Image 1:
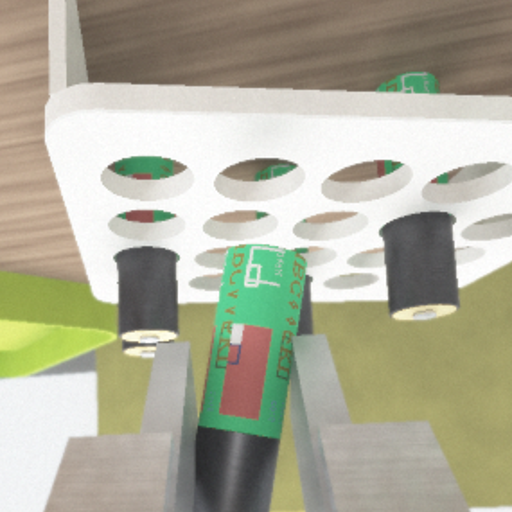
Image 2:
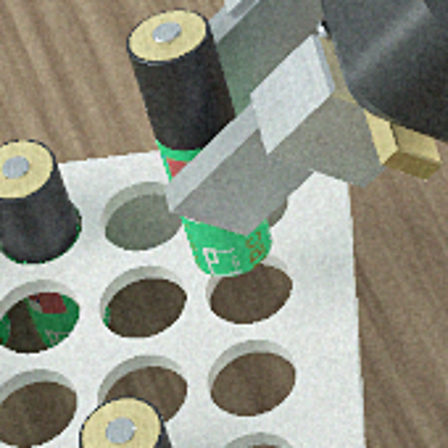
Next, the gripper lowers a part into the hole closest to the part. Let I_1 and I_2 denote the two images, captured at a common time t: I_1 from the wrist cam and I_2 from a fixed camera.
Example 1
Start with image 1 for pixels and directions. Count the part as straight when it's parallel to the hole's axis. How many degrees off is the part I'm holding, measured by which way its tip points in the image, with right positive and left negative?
12°
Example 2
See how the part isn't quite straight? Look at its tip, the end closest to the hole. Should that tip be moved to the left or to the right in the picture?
Left
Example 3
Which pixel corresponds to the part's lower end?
[266, 257]
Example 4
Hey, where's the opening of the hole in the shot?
[259, 181]
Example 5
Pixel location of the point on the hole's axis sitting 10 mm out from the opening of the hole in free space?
[261, 224]
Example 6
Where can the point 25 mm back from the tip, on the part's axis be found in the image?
[249, 367]
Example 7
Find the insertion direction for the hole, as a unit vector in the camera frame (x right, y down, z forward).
[-0.04, -0.99, 0.11]
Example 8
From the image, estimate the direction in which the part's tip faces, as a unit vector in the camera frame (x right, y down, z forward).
[0.16, -0.98, 0.07]
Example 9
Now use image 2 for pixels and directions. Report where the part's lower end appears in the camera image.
[233, 249]
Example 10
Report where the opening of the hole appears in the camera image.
[249, 287]
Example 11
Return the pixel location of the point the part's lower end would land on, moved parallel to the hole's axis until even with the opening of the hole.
[245, 291]
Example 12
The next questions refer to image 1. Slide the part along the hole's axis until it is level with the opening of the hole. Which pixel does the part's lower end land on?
[262, 183]
